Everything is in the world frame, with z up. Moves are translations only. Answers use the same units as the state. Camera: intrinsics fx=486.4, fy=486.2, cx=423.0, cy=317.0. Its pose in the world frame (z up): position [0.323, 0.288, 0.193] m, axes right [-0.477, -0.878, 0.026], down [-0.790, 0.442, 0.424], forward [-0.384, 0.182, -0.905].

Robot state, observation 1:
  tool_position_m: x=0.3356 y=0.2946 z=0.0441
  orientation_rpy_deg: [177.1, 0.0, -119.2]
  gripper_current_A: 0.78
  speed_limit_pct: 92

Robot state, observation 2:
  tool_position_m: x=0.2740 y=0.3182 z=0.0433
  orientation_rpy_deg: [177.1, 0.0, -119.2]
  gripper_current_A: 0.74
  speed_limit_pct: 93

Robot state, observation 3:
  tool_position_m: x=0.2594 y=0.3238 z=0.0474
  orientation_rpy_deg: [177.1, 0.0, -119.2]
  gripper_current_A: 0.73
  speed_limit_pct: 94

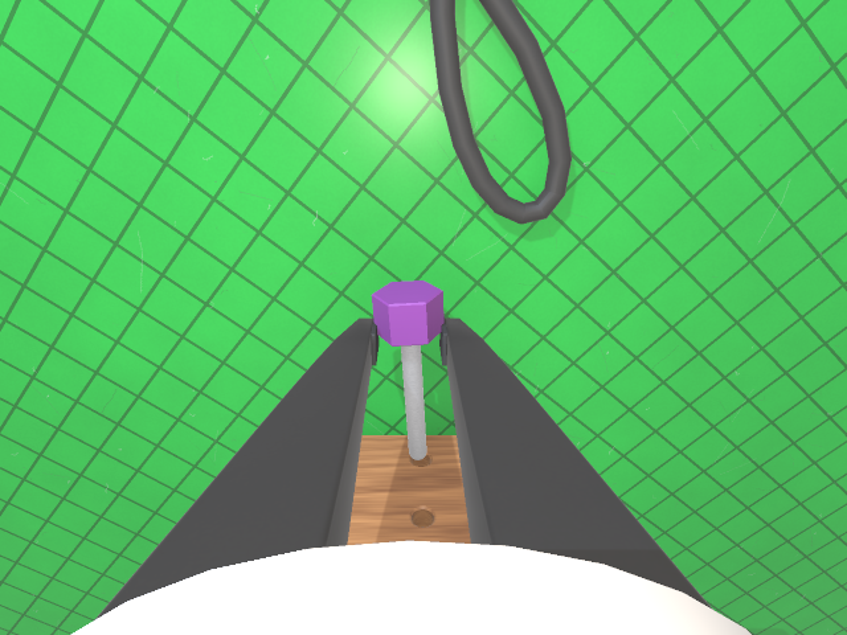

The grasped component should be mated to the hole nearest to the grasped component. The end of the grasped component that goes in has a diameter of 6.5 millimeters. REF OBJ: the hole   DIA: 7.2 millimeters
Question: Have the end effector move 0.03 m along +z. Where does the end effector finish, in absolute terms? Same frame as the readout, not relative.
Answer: x=0.2594 y=0.3238 z=0.0774

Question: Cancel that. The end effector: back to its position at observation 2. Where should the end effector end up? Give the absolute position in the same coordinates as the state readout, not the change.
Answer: x=0.2740 y=0.3182 z=0.0433

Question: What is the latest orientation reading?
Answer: [177.1, 0.0, -119.2]
